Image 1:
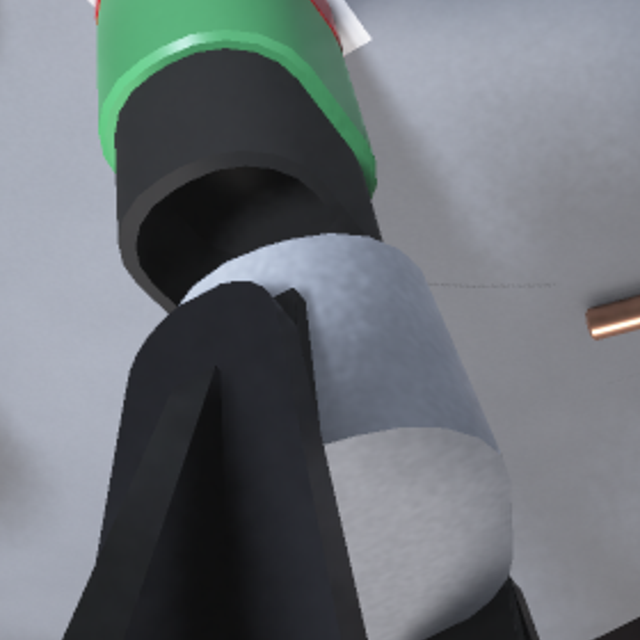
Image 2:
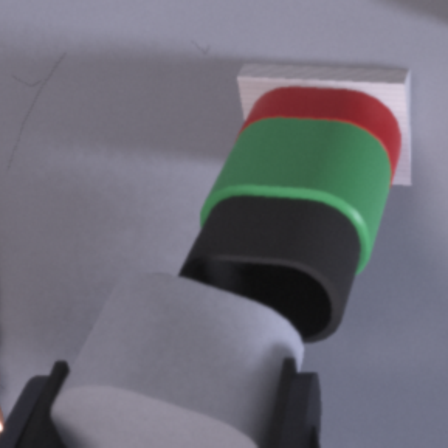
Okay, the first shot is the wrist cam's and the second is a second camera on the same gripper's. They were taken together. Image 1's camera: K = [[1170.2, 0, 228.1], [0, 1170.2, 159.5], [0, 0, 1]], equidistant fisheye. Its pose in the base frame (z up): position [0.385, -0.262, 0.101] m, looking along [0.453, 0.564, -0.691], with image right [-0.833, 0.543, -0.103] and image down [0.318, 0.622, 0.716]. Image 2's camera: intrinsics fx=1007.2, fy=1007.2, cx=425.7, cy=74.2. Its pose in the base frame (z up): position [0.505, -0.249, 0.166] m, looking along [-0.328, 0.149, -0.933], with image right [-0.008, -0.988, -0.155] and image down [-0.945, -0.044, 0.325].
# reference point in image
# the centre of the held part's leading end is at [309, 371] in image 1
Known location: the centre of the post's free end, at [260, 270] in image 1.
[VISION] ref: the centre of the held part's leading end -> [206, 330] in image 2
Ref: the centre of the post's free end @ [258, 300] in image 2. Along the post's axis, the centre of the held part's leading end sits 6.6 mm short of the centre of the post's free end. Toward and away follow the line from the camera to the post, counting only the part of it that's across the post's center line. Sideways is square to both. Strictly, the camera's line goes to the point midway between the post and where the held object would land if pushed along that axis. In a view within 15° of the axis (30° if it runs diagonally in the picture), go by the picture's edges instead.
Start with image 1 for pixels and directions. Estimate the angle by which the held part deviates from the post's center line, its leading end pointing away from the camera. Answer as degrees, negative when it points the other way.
+1.2

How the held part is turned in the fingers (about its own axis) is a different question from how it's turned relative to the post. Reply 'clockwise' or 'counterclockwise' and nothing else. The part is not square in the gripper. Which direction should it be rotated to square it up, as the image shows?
counterclockwise

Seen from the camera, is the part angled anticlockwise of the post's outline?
No

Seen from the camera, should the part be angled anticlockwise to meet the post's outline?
Yes

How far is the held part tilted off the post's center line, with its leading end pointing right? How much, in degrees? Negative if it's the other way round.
-4.6

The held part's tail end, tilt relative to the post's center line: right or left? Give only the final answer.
Right

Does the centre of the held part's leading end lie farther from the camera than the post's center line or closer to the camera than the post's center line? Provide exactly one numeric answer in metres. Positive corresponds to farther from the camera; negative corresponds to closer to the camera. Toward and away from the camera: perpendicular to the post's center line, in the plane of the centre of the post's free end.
+0.0052

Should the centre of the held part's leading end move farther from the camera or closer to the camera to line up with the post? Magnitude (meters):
Closer, 0.0052 m

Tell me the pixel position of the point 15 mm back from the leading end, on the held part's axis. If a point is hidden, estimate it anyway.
[356, 526]

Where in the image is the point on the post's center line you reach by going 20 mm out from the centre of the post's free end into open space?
[294, 477]

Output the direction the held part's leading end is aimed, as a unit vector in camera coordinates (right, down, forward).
[-0.17, -0.59, 0.79]

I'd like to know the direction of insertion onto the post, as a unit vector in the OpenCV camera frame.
[-0.09, -0.62, 0.78]

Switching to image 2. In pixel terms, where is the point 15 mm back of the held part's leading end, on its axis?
[168, 424]

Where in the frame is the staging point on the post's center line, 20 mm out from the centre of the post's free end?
[214, 412]

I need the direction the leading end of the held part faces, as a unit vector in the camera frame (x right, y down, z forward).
[0.16, -0.60, 0.78]

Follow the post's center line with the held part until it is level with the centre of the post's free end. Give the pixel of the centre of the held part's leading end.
[221, 297]

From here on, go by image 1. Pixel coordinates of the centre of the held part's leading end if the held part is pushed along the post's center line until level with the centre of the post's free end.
[297, 310]

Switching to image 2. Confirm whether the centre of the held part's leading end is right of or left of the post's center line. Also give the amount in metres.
Left, 0.0052 m

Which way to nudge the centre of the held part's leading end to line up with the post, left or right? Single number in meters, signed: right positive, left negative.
+0.0052
